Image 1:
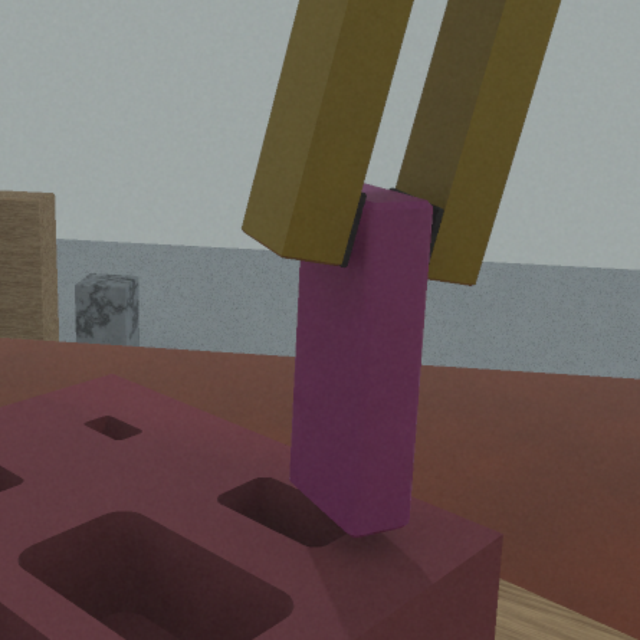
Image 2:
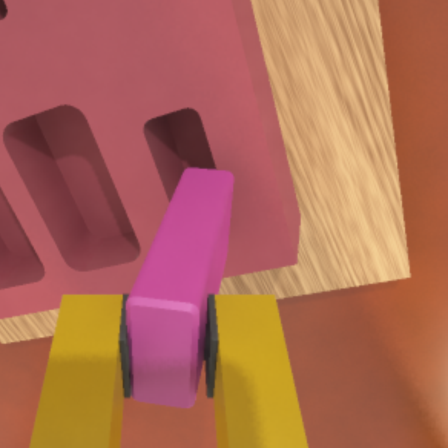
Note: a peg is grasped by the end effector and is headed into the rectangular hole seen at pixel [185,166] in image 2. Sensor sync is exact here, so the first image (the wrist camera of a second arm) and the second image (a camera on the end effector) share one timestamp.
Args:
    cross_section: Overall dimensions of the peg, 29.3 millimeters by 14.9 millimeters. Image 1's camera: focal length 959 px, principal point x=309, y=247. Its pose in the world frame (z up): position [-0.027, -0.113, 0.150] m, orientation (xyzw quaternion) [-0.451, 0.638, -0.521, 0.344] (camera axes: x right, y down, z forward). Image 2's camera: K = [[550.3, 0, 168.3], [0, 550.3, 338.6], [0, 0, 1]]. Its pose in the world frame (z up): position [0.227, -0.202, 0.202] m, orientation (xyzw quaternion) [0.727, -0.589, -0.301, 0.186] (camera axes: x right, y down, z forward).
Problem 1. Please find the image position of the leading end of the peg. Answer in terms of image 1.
x=346, y=504

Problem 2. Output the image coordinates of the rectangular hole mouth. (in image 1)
x=288, y=509

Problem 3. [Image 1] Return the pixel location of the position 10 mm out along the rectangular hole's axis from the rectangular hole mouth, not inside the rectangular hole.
x=289, y=468

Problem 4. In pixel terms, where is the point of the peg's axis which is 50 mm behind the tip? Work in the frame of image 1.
x=360, y=279

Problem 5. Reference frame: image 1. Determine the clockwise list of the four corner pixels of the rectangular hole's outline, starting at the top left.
x=210, y=499, x=264, y=474, x=369, y=520, x=316, y=551

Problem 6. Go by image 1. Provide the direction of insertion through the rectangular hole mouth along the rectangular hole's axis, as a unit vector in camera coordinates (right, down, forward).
[-0.03, 0.97, 0.22]

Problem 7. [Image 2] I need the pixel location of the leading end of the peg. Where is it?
x=206, y=214

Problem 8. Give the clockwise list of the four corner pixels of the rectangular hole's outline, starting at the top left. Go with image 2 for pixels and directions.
x=139, y=122, x=196, y=104, x=228, y=208, x=176, y=220

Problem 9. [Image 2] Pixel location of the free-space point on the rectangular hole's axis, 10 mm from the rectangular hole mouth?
x=178, y=180

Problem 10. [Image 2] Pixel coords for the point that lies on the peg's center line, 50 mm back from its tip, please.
x=176, y=309

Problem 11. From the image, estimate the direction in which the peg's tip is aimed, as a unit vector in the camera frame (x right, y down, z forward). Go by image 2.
[0.19, -0.62, 0.76]

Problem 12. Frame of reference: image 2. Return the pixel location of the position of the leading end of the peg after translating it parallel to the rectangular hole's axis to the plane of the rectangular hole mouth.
x=209, y=206

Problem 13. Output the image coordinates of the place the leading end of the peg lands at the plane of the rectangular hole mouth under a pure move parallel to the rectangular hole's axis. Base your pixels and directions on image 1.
x=345, y=527

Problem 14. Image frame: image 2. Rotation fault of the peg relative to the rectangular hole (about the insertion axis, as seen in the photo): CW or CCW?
CW

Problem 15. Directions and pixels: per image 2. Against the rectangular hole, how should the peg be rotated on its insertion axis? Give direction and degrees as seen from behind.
Anticlockwise 20.6°

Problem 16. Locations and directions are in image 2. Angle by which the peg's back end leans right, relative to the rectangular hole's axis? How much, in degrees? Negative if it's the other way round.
1.3

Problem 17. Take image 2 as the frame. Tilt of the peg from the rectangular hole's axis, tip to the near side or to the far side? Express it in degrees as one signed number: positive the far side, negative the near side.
1.1

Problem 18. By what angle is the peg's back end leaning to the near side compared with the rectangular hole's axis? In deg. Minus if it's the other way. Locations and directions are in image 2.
1.1

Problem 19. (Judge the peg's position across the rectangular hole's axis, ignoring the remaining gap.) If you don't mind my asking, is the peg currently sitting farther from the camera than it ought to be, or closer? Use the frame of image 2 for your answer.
farther

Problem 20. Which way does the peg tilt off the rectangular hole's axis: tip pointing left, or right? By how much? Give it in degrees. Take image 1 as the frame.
left, 1.1°

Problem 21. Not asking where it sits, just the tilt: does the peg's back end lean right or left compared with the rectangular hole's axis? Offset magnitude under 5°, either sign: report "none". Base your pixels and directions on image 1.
none
